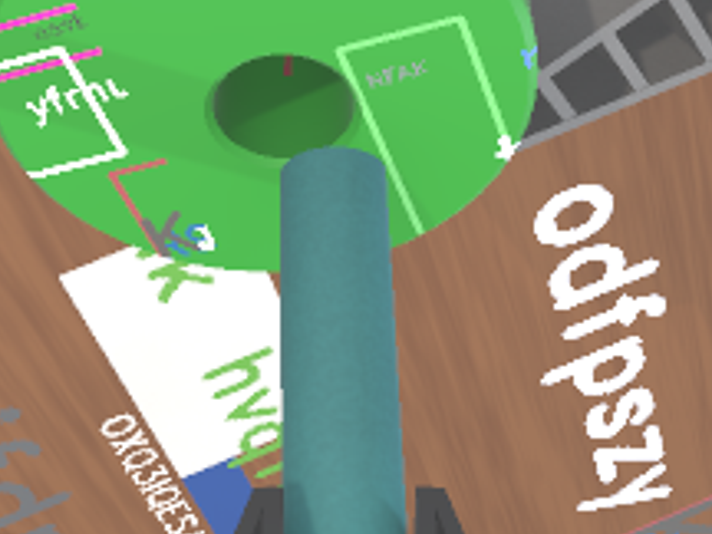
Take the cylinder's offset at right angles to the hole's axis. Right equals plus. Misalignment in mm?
5.6 mm
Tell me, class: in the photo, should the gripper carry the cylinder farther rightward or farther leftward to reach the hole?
It should carry it farther leftward.
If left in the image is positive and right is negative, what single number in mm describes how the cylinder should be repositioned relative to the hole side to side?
+5.6 mm
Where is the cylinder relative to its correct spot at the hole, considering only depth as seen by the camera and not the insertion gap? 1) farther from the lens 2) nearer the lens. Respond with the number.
1
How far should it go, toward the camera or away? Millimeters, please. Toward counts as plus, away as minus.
+7.6 mm
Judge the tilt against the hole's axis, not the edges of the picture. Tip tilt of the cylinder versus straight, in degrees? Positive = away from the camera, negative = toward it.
-13.2°
